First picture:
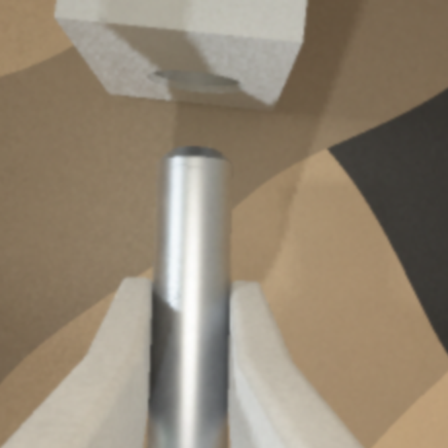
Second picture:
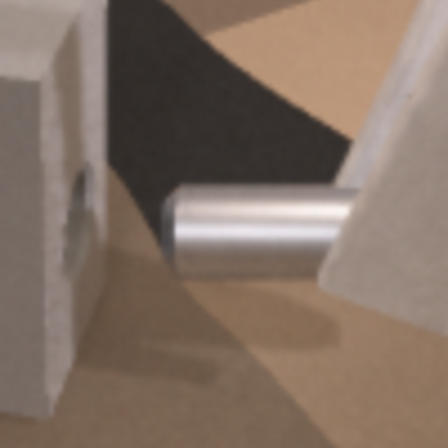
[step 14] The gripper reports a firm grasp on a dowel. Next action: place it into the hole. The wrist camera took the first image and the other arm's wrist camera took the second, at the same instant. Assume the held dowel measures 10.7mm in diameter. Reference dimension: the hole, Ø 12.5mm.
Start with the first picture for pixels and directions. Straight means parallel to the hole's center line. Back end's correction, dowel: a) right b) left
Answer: b
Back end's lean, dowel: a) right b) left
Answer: a
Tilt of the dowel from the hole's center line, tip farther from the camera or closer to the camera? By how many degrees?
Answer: Farther, 6°
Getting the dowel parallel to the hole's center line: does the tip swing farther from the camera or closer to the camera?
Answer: Closer
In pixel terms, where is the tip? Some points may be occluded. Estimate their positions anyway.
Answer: (195, 151)
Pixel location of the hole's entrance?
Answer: (196, 82)
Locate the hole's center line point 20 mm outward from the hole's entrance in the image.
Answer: (180, 222)
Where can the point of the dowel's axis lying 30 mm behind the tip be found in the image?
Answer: (189, 369)
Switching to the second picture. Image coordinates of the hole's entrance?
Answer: (79, 222)
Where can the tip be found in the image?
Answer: (165, 232)
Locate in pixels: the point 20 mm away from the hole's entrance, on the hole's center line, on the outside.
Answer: (251, 247)
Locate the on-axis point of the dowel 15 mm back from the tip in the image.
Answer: (297, 233)
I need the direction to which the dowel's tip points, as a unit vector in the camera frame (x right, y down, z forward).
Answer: [-1.00, -0.01, 0.06]
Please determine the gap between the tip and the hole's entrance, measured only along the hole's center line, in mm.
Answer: 9.9 mm
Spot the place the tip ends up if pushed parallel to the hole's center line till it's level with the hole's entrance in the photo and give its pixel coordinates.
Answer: (81, 220)
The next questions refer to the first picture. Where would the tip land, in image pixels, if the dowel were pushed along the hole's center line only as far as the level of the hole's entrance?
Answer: (202, 83)
